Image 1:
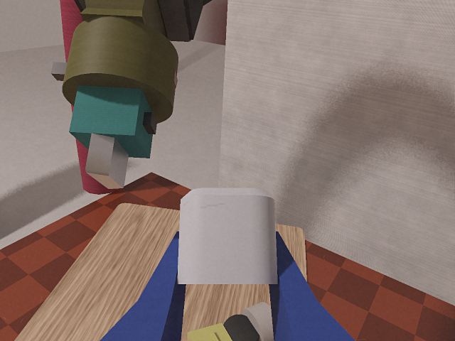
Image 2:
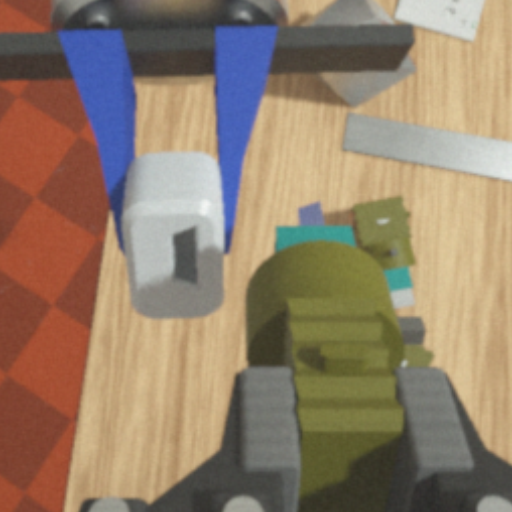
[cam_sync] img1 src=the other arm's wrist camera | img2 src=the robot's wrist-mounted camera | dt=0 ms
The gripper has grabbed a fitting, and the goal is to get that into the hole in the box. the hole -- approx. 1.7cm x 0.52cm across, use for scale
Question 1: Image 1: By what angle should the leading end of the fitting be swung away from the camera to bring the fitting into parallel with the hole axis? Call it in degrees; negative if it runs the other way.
-2
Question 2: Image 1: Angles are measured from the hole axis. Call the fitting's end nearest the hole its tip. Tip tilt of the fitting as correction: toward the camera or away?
As correction, the tip should be tilted 2° toward the camera.
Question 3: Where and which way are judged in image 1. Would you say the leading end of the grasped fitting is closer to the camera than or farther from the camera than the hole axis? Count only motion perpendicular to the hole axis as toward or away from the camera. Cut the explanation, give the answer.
Closer
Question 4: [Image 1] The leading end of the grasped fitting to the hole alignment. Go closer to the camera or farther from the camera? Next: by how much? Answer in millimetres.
Farther, 4 mm
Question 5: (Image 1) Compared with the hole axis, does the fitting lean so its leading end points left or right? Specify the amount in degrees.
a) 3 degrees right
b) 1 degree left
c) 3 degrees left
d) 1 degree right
c
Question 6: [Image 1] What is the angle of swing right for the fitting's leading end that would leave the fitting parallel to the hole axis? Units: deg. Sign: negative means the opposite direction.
3
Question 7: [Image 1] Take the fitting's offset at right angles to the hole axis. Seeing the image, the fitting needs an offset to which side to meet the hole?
The right
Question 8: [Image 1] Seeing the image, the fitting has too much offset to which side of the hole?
The left
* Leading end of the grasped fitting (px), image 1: (107, 181)
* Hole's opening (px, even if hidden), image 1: (218, 200)
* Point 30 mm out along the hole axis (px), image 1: (219, 95)
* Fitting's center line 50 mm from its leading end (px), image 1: (135, 4)
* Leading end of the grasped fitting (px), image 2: (306, 229)
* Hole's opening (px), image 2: (184, 258)
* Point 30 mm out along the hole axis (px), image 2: (184, 369)
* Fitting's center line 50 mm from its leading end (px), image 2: (336, 438)
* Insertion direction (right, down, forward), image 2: [-0.06, -0.57, 0.82]
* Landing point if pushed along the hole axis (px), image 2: (305, 222)
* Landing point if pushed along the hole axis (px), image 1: (106, 191)
